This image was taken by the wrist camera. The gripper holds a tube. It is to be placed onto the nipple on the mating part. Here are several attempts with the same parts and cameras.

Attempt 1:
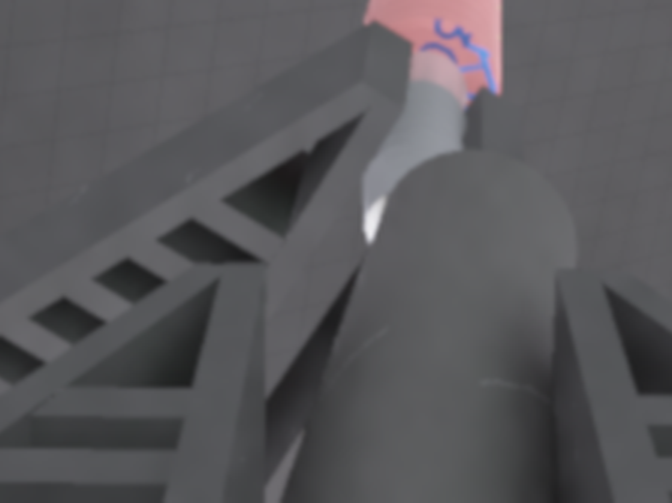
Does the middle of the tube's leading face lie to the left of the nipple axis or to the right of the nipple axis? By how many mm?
Right, 4.6 mm
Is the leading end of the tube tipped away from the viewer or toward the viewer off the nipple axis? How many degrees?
Toward, 1°
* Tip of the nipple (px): (407, 228)
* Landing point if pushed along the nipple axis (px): (477, 230)
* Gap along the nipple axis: 1.5 mm

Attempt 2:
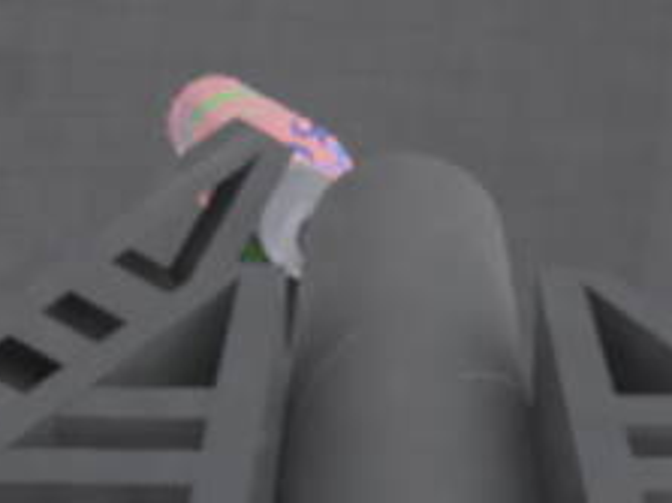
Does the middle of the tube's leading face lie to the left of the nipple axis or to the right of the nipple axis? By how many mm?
Right, 5.0 mm
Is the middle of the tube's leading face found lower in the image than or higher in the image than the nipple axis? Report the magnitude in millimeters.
Lower, 0.2 mm
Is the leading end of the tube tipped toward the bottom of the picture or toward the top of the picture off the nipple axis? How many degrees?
Up, 18°
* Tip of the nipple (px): (321, 238)
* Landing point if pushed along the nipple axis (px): (397, 238)
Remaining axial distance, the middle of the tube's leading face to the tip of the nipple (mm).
Hard to tell when looking along the axis: about 0 to 9 mm. A side view would settle it.

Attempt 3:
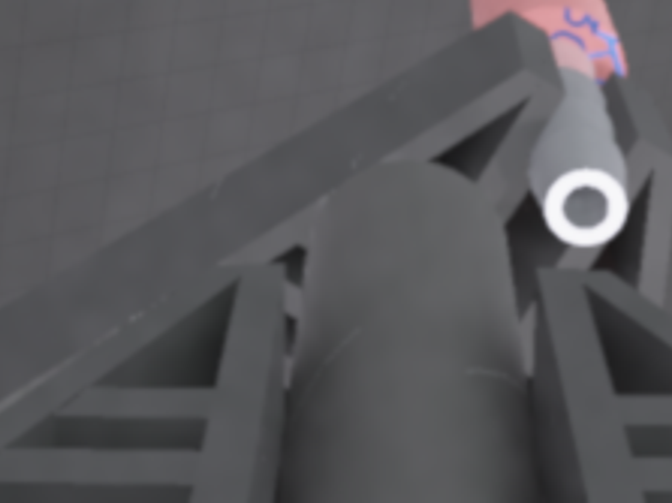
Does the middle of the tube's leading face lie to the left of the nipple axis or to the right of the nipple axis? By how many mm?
Left, 12.1 mm
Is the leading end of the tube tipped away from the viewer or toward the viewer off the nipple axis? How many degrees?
Away, 2°
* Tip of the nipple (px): (585, 207)
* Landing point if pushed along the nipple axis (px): (407, 210)
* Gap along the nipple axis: 6.0 mm
